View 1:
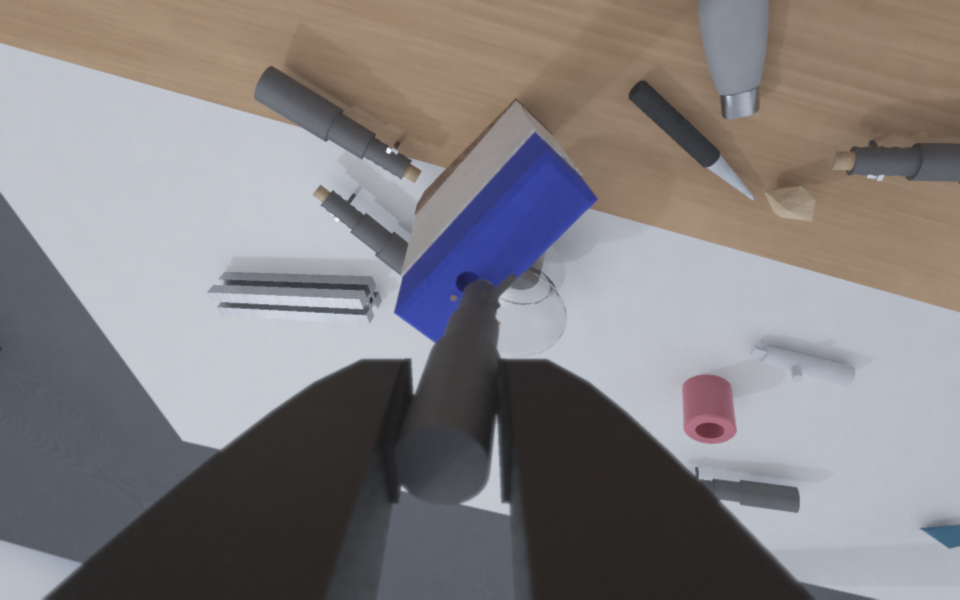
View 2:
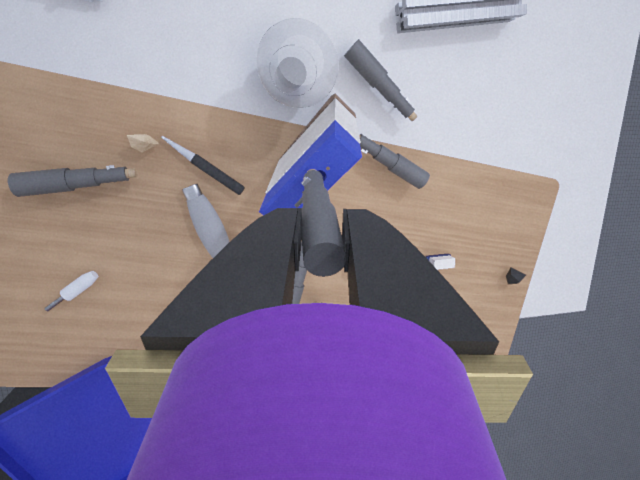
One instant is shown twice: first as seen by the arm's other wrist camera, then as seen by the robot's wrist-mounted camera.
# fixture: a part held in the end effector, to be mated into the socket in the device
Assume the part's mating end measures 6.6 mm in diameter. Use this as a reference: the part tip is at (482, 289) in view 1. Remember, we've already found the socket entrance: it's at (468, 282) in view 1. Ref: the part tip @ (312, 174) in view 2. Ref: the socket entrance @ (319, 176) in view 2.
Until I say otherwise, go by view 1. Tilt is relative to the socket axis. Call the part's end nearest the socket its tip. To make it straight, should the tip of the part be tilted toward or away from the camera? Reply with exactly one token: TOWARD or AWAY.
TOWARD
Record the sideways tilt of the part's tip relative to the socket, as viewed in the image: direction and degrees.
Right, 7°
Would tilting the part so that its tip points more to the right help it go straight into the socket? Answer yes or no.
no
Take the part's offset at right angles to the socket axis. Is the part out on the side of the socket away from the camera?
Yes
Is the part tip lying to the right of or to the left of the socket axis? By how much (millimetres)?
Right, 4.1 mm
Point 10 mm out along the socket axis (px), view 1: (468, 298)
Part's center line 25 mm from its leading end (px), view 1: (473, 328)
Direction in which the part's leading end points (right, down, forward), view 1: [0.09, -0.40, 0.91]
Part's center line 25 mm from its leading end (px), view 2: (315, 196)
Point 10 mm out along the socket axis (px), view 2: (319, 183)
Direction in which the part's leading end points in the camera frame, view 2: [-0.09, -0.56, 0.82]
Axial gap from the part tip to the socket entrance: 1.3 mm
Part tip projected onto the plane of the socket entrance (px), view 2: (312, 173)
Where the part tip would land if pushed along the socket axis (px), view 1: (482, 287)
